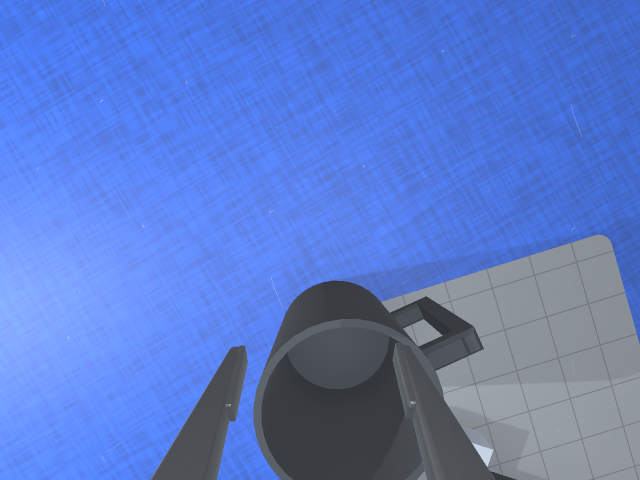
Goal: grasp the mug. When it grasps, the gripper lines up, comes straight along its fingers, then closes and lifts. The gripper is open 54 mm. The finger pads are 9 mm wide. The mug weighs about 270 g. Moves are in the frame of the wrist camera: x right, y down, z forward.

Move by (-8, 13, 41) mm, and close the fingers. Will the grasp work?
Yes.

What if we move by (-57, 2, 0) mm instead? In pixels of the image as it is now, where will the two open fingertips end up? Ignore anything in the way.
(91, 358) and (238, 357)

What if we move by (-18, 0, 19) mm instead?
(214, 338) and (341, 336)

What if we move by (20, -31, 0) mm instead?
(301, 269) and (448, 267)

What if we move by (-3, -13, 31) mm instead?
(255, 301) and (371, 300)
